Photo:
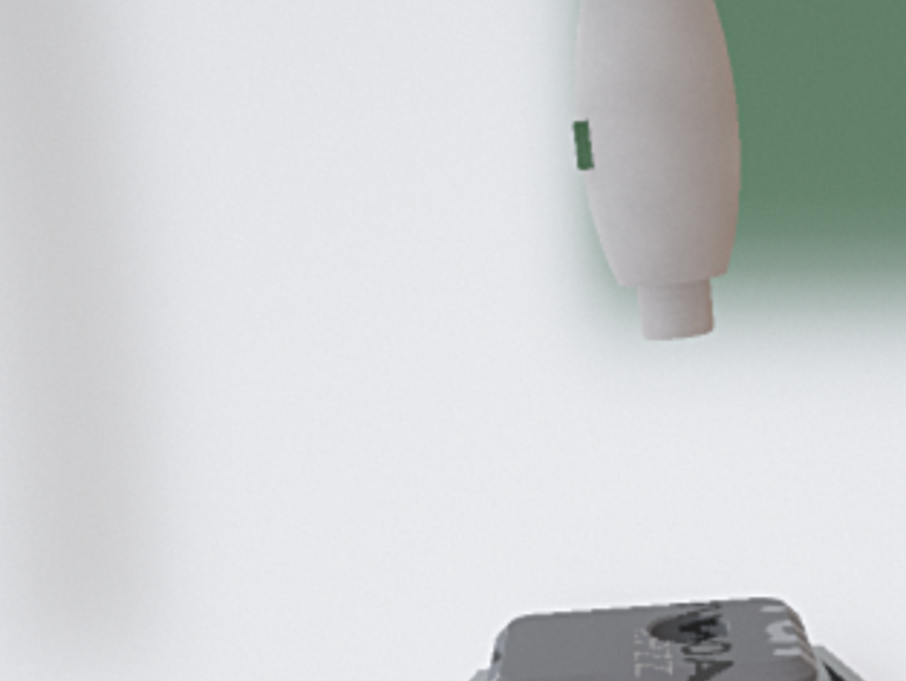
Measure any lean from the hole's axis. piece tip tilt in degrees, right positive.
2

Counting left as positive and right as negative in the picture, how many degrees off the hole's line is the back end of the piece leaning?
2°

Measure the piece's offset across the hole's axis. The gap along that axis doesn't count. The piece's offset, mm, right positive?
0.7 mm

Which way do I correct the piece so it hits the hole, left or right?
left

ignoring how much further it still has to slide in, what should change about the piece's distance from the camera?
make it closer

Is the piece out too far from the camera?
Yes

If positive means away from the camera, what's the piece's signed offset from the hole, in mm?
+1.3 mm
